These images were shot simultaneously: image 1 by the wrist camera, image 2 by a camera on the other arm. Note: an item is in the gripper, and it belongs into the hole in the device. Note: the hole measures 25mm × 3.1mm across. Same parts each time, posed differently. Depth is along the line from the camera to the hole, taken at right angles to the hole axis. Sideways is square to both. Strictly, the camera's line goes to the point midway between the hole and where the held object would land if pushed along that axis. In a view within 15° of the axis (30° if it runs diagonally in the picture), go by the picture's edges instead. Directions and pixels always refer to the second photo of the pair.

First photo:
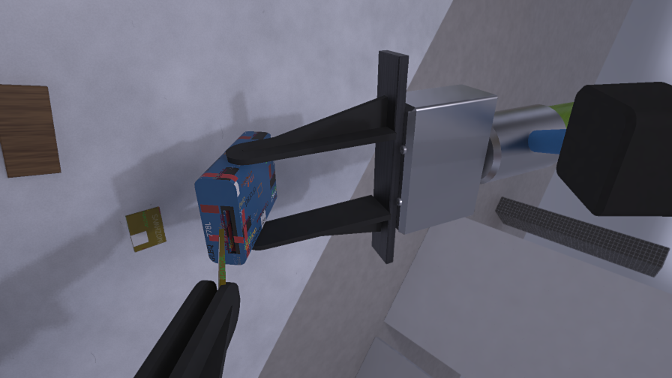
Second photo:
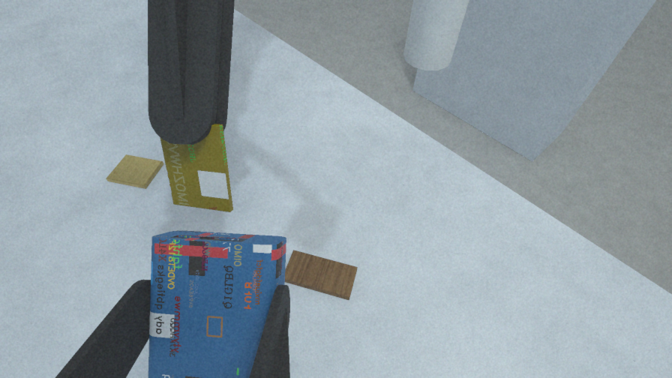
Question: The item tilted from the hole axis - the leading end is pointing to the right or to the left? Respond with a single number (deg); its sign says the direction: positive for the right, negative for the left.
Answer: +9

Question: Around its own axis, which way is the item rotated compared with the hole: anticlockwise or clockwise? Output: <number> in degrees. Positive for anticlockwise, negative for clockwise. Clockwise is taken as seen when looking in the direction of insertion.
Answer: -9
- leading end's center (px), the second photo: x=203, y=207
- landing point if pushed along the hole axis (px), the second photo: x=202, y=237

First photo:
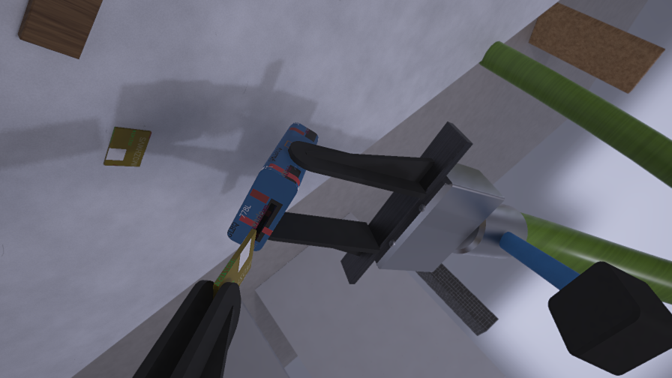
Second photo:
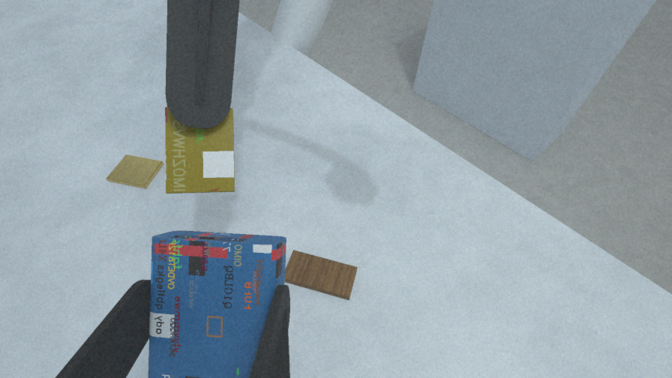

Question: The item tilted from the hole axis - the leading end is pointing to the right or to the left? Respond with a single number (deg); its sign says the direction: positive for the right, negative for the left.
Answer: +2

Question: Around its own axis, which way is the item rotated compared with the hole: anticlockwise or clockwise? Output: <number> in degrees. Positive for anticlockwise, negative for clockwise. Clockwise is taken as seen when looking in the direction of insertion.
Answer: +16
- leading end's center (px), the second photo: x=201, y=192
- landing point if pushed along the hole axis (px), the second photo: x=199, y=237
